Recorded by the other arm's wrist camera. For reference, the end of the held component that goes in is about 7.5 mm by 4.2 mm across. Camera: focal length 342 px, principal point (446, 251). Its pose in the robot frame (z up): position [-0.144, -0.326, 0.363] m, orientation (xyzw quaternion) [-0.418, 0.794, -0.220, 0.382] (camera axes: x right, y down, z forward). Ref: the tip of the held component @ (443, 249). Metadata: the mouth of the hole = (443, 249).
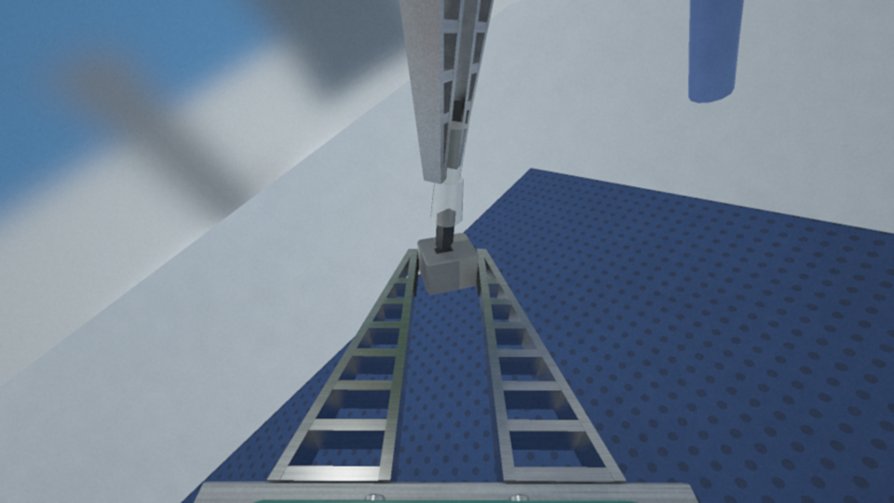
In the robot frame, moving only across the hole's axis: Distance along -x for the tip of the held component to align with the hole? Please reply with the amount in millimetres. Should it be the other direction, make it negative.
-0.1
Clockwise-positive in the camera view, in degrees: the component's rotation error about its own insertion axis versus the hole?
-32°
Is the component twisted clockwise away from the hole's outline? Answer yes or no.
No
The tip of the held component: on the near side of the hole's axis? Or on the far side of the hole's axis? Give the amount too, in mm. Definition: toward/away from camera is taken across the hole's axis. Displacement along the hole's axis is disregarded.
0.0 mm
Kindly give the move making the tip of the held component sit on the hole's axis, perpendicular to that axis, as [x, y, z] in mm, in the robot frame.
[0.1, 0.1, 0.0]
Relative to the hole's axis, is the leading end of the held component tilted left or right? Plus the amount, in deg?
left, 4°
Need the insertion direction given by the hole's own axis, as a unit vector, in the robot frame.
[0.04, 0.43, -0.90]
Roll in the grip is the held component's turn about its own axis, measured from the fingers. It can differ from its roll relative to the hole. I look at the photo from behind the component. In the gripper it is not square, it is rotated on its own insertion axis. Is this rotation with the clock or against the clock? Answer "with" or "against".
with
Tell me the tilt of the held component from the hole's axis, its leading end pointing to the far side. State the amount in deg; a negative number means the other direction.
-1
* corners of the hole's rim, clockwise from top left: (433, 248), (450, 245), (453, 251), (436, 254)
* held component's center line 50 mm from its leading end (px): (452, 136)
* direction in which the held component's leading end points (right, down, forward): [-0.07, 0.82, 0.56]
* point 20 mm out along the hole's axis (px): (442, 210)
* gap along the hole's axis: 0.4 mm
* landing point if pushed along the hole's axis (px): (443, 249)
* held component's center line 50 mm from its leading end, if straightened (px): (441, 136)
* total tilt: 5°
